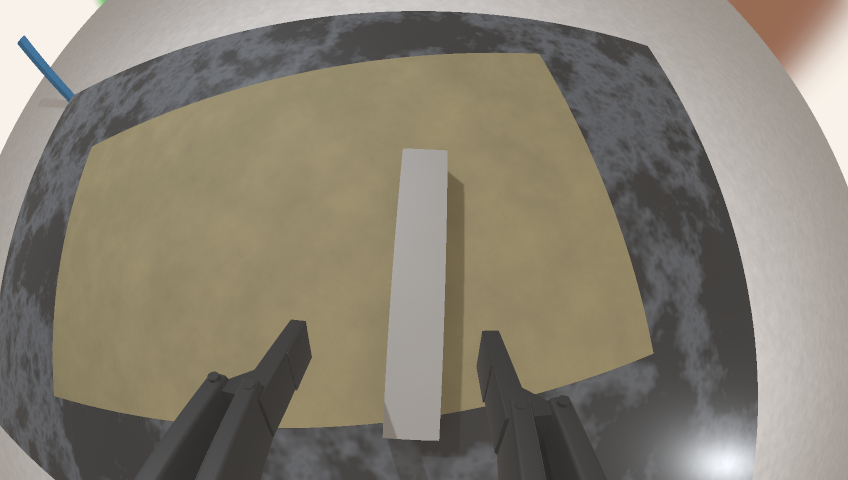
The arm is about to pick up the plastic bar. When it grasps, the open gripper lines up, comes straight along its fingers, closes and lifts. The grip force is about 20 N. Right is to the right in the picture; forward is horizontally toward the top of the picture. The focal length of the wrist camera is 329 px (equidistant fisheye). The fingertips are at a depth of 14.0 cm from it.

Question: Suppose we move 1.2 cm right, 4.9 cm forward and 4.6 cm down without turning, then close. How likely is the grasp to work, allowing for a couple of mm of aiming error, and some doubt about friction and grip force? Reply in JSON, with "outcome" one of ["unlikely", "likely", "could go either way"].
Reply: {"outcome": "likely"}

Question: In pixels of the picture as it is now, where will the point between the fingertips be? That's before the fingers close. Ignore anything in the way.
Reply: (419, 267)

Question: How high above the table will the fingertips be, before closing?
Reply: 2.9 cm

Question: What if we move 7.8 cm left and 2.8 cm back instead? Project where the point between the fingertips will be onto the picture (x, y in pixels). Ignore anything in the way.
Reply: (233, 391)

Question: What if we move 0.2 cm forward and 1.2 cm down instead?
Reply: (394, 344)

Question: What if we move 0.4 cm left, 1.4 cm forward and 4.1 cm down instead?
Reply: (391, 324)

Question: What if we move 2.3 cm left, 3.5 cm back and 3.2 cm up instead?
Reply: (320, 436)

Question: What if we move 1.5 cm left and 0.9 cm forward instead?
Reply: (359, 326)

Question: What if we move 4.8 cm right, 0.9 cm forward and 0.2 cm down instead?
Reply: (497, 326)

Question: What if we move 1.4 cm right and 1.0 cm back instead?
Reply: (423, 369)

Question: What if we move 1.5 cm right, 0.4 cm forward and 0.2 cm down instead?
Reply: (426, 337)
